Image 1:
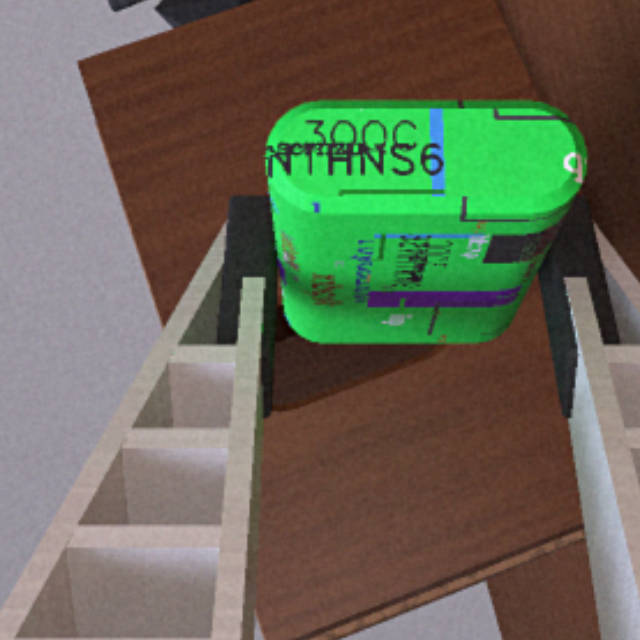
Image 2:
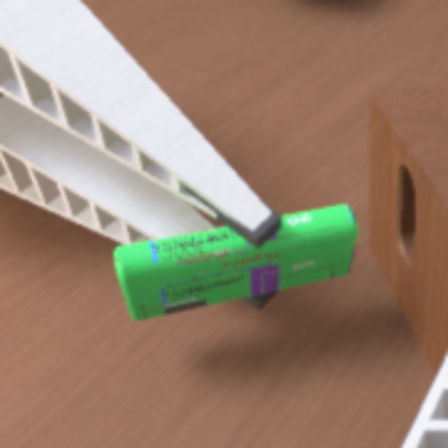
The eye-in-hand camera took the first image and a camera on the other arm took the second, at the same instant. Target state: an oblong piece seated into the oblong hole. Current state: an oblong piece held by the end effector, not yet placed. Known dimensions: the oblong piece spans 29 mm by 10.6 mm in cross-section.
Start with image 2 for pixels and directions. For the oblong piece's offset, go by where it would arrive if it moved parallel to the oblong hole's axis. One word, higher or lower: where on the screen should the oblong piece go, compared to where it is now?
higher

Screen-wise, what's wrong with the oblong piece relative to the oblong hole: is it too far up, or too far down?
It's too far down on the screen.

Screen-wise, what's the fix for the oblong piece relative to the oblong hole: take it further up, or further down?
Take it further up on the screen.

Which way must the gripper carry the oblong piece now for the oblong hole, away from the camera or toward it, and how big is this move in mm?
Toward the camera, 5.7 mm.

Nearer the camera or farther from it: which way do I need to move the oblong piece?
Nearer the camera.

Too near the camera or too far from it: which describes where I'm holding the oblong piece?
Too far from it.
